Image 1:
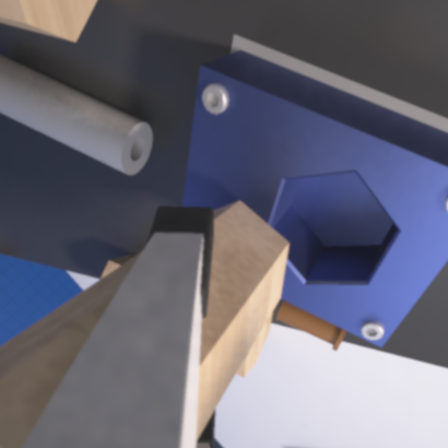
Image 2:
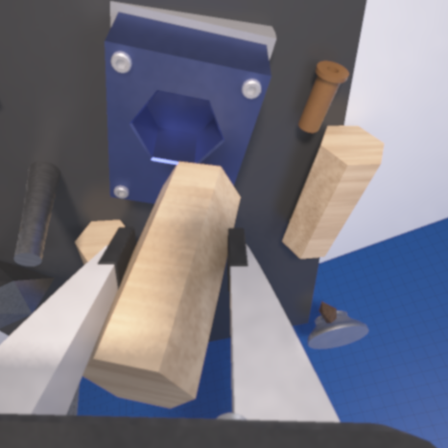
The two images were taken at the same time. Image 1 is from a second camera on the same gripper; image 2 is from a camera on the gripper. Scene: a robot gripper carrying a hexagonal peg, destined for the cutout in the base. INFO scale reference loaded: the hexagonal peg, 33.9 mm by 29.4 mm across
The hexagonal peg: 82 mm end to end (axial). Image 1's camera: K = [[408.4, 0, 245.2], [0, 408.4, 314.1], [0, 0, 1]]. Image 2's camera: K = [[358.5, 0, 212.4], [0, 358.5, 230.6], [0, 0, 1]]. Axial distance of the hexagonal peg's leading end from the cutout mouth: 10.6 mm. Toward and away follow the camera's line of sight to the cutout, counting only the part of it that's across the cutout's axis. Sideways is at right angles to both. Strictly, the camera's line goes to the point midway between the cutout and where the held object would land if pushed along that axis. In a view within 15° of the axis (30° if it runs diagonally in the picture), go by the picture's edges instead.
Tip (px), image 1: (234, 259)
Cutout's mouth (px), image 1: (326, 234)
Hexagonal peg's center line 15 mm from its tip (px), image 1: (213, 281)
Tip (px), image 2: (200, 192)
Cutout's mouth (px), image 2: (177, 132)
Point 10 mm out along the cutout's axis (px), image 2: (175, 148)
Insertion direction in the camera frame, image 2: [0.03, -0.78, 0.62]
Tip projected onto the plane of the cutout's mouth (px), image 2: (202, 175)
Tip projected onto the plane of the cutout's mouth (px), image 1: (249, 241)
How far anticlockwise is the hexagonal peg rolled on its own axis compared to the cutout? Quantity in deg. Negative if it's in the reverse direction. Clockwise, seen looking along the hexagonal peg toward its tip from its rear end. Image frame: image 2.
+12
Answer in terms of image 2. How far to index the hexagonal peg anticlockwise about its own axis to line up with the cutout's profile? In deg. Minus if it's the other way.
-12
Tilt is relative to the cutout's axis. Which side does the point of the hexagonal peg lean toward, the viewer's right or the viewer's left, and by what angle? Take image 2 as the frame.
The viewer's right, 10°
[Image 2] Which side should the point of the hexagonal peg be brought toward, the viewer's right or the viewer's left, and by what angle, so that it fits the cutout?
The viewer's left, 10°
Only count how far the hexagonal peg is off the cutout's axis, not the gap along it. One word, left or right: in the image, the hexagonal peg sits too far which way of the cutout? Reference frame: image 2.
right
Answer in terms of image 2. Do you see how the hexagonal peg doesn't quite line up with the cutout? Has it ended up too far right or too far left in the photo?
It's ended up too far right.
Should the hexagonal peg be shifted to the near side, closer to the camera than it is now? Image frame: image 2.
Yes
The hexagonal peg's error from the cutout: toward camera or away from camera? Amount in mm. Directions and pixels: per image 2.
Away from camera, 21.1 mm.
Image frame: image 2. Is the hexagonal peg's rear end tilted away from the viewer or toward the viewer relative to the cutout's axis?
Toward
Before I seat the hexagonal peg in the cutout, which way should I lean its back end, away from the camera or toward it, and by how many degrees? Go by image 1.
Away from the camera, by 11 degrees.
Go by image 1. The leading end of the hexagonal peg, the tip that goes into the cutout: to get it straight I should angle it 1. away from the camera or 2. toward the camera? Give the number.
2
